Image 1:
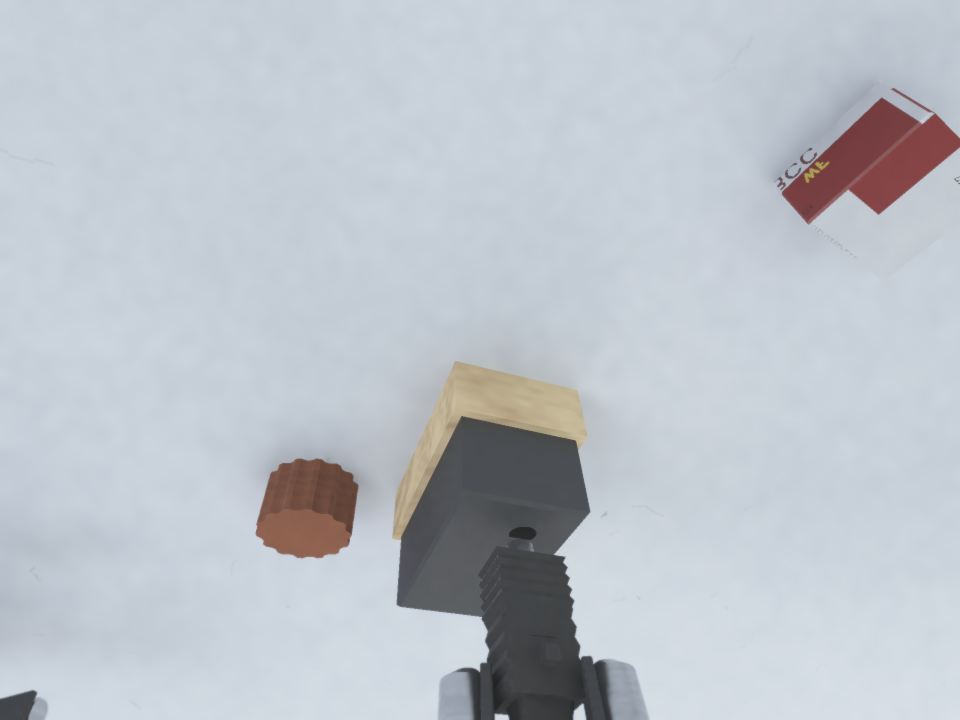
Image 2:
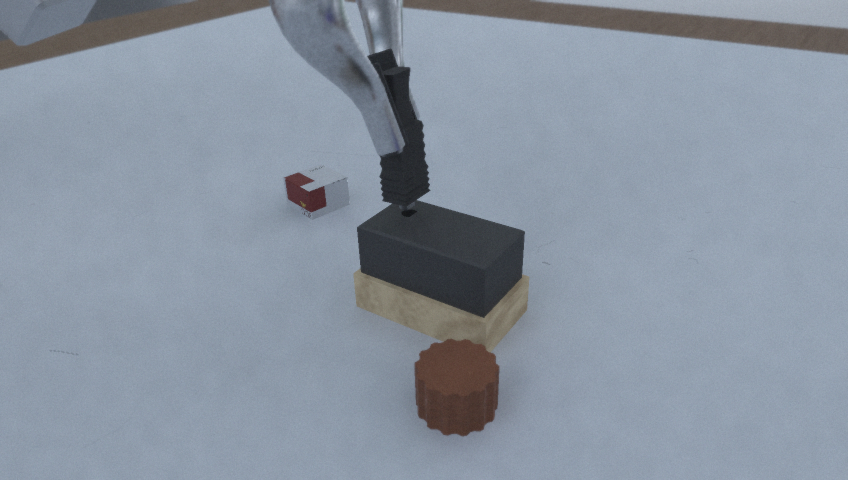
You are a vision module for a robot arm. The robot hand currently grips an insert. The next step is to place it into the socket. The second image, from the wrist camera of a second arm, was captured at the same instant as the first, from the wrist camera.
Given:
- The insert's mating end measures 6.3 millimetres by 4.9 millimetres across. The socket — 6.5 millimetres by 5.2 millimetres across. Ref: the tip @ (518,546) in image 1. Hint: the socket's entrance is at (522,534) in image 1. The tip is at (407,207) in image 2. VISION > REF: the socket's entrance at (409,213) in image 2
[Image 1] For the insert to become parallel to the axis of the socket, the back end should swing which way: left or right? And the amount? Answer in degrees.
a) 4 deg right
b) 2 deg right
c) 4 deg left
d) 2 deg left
d
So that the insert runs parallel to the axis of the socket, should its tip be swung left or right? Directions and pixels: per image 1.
Right
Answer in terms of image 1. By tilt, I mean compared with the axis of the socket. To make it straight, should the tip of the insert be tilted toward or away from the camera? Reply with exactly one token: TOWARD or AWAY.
TOWARD
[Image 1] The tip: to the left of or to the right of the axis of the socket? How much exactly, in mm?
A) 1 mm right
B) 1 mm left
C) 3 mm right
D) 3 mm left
B
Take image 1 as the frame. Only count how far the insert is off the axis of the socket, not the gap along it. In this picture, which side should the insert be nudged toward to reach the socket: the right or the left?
It should be nudged toward the right.
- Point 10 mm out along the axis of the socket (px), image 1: (526,574)
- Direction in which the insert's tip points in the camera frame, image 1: [-0.07, -0.63, 0.77]
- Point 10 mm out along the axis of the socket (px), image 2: (408,190)
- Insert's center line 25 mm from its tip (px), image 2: (401,147)
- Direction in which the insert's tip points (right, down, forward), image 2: [0.07, 0.88, 0.47]
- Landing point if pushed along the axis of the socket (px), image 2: (407,214)
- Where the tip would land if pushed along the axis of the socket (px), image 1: (517,533)
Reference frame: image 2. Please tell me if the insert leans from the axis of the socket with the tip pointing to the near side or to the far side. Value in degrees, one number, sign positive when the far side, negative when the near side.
-3
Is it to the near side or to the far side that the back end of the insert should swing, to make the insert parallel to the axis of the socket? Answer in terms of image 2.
Near side
